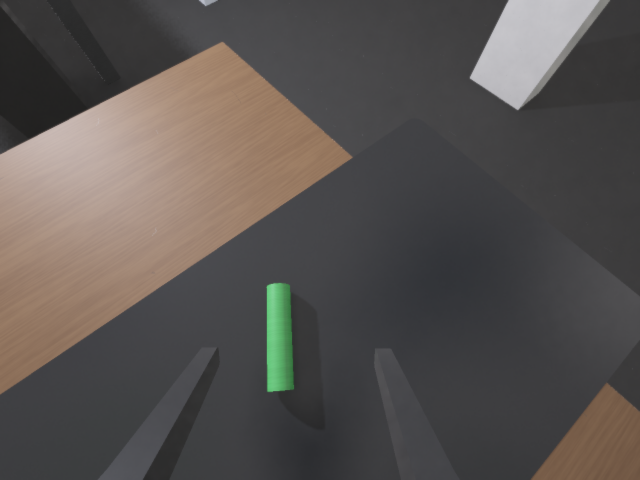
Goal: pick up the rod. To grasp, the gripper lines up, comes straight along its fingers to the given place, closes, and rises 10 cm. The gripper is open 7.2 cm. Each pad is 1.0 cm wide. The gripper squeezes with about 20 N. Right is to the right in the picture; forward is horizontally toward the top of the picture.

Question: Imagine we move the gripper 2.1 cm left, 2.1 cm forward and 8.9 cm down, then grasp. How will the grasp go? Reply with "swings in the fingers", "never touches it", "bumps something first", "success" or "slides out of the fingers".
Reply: success

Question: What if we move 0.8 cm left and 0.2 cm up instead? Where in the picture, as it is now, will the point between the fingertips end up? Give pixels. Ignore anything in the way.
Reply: [280, 354]

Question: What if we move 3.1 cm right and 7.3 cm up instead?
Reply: [401, 335]
